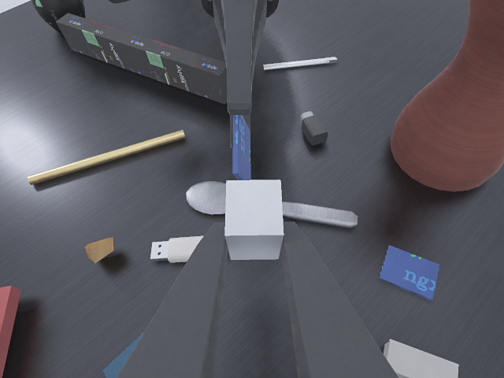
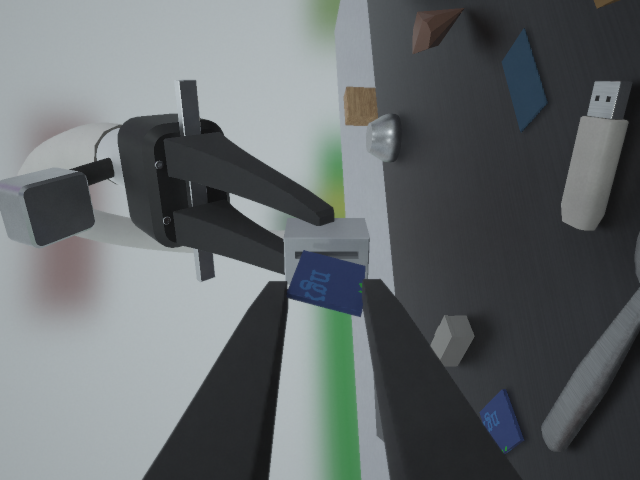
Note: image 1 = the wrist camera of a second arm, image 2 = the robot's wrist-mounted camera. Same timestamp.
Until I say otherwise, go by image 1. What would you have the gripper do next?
Tilt the held card's tail end 7° to the far side, pivoting on its leading end. Turn it 13° counterclockwise, as seen from its tail end. Move the held card 2 mm right and 2 mm to the near side. Then push it straight in.

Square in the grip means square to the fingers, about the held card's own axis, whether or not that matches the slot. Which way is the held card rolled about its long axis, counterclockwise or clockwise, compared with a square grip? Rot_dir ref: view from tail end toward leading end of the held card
Clockwise
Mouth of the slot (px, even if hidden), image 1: (246, 197)
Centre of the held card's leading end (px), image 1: (242, 182)
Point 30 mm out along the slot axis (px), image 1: (246, 139)
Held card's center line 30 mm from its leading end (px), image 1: (242, 123)
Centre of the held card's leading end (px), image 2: (333, 260)
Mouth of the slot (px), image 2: (327, 255)
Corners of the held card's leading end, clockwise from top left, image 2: (303, 249), (365, 265), (364, 270), (302, 254)
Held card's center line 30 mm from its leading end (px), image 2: (324, 301)
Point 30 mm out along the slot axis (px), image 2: (328, 294)
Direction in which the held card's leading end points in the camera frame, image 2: [0.12, -0.36, 0.92]
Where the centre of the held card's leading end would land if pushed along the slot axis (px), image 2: (333, 250)
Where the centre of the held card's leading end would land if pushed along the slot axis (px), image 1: (242, 200)
